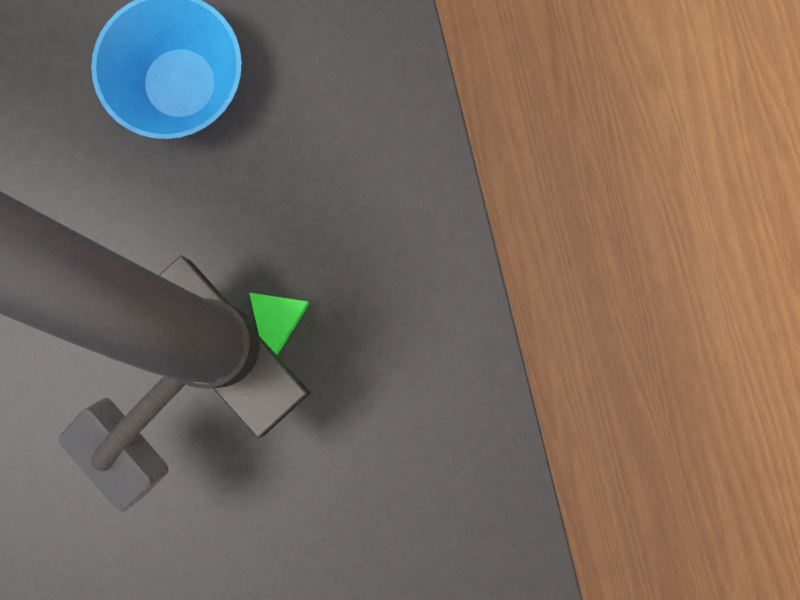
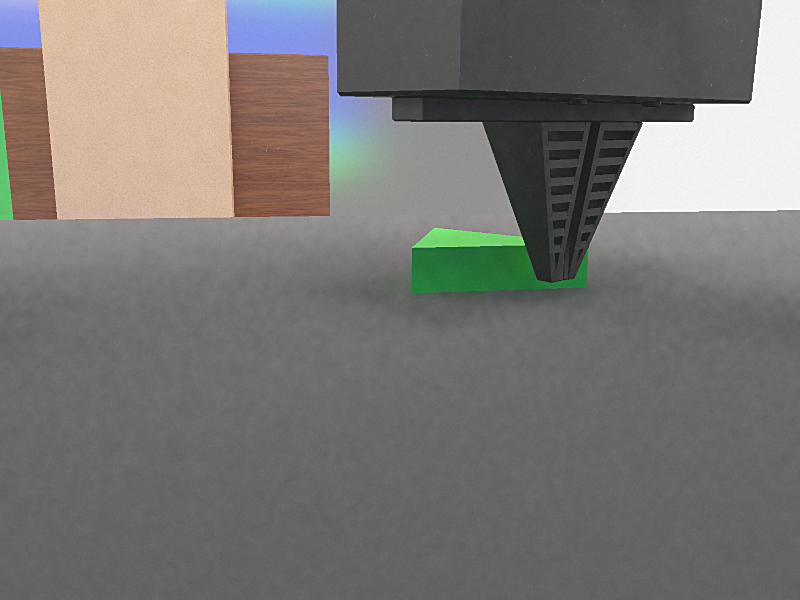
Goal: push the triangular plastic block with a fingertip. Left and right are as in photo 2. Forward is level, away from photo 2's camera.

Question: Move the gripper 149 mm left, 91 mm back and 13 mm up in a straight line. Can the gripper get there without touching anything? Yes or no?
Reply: Yes
